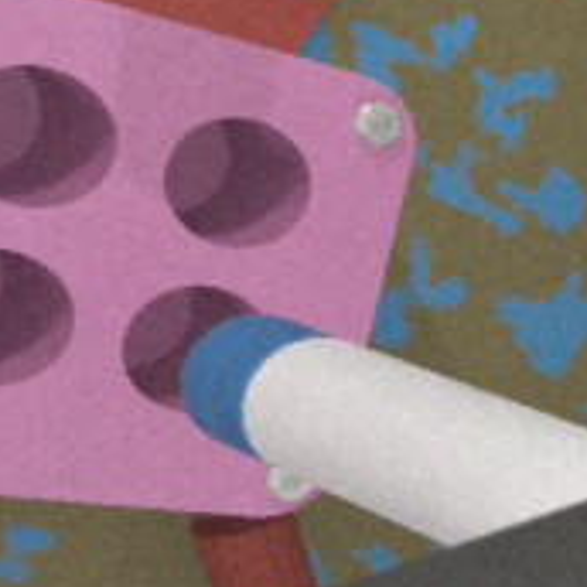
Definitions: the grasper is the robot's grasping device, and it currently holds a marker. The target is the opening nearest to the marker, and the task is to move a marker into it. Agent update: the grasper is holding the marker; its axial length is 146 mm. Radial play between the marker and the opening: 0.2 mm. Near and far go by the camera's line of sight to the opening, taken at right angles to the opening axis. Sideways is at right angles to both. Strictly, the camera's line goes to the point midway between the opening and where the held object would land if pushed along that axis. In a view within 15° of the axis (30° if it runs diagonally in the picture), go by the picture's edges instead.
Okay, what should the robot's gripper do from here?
Tilt the marker's back end 3 degrees toward the bottom of the picture and 5 degrees toward the viewer, pivoting on its leading end. Shift the marker 3 mm away from the viewer. Then slide it straight in.
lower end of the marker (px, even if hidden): [251, 379]
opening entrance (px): [198, 349]
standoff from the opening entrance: 23 mm
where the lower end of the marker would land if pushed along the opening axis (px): [176, 339]
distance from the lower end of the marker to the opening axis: 3 mm
